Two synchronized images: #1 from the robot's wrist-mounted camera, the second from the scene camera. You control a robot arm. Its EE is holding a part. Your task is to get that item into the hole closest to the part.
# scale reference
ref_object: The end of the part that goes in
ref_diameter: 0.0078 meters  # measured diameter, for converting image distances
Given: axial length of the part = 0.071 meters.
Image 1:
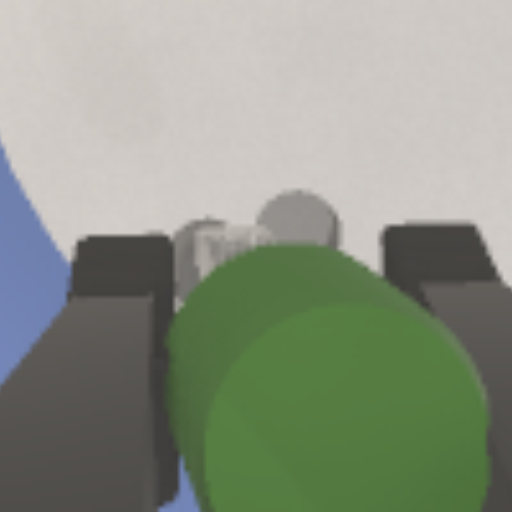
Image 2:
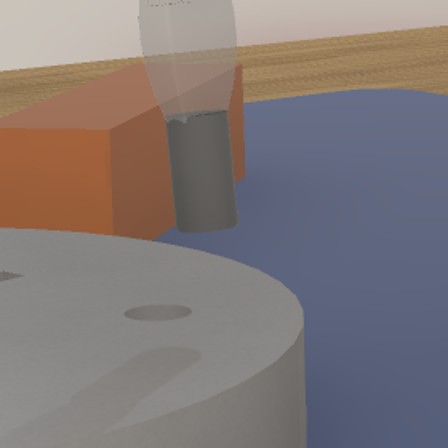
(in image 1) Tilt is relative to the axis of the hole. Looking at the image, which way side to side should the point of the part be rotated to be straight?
Right
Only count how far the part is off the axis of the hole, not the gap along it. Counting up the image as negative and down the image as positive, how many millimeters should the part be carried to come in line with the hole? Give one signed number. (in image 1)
-0.8 mm
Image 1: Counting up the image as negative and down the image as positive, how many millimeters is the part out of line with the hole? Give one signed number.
+0.8 mm
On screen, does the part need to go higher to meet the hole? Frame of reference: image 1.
Yes
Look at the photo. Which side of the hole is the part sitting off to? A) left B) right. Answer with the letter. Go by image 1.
A
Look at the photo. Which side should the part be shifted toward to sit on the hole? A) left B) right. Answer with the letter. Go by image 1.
B
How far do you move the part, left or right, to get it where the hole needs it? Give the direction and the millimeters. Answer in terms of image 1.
9.2 mm right
